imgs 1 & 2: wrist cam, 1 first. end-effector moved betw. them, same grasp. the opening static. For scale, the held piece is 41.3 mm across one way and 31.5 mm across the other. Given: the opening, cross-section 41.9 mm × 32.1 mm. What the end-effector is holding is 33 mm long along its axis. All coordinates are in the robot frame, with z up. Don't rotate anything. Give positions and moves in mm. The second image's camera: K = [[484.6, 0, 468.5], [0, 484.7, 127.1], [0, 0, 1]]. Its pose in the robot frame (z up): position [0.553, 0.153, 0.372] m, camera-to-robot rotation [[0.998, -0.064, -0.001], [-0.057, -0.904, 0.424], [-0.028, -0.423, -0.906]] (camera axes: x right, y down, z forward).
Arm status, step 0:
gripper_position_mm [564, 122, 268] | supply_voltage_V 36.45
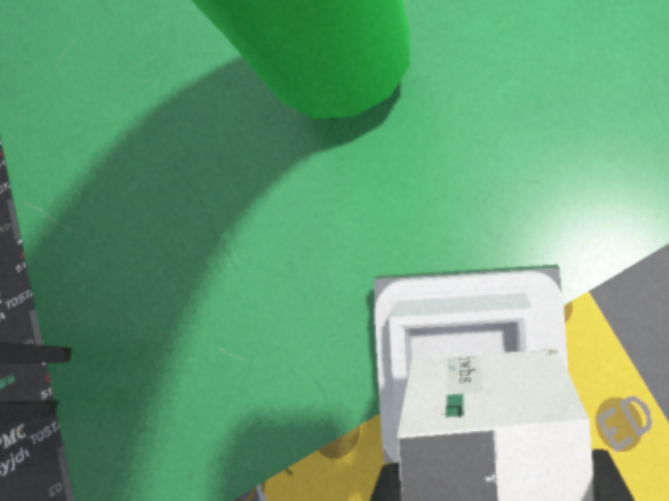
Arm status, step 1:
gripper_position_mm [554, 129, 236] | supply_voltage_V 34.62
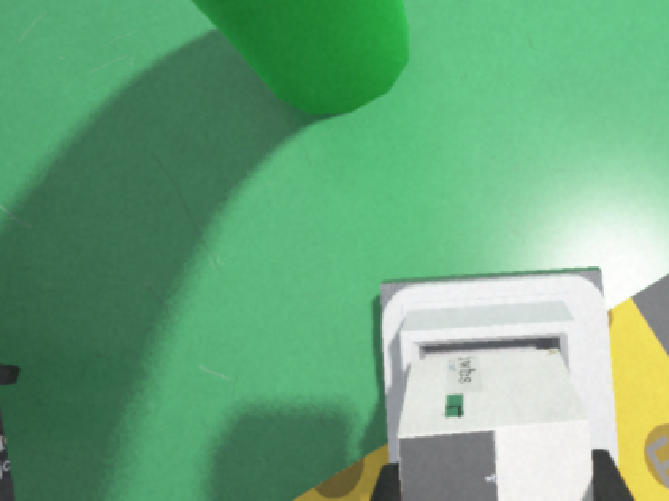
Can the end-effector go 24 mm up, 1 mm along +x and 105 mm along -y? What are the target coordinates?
[555, 24, 260]
